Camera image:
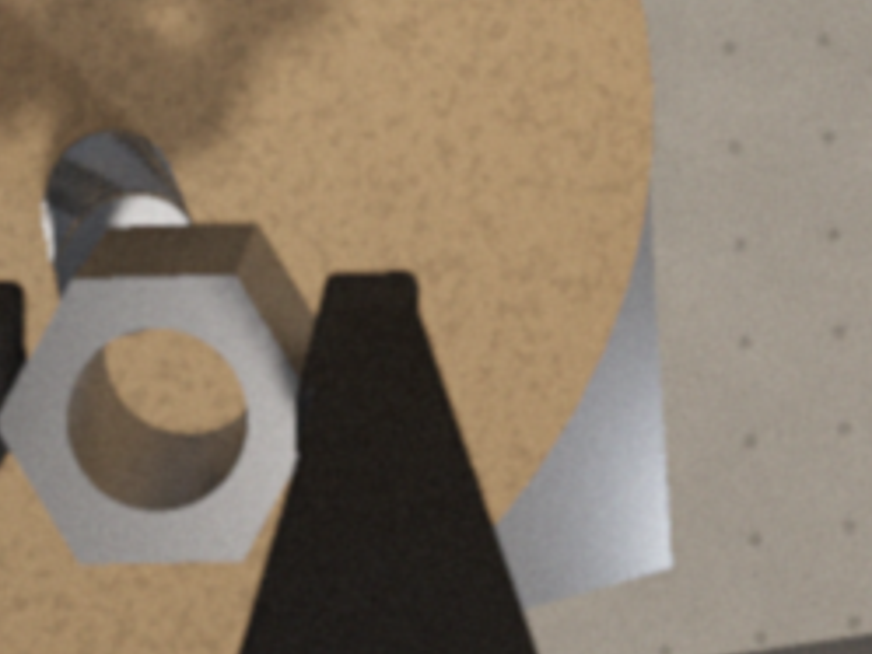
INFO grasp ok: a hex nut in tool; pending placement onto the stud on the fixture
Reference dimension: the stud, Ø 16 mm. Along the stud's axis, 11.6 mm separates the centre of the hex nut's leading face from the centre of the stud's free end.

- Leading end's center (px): (188, 350)
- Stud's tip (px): (129, 265)
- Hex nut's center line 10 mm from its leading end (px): (166, 400)
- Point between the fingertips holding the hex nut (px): (177, 349)
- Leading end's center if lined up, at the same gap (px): (142, 309)
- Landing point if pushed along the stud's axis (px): (171, 303)

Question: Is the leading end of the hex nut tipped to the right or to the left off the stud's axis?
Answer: Right

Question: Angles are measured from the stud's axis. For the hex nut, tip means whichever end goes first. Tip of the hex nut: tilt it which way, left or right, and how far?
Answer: 19° to the left

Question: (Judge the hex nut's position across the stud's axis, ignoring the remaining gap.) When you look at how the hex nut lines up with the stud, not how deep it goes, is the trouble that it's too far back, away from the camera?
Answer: Yes

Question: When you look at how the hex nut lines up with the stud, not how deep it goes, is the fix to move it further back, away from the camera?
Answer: No
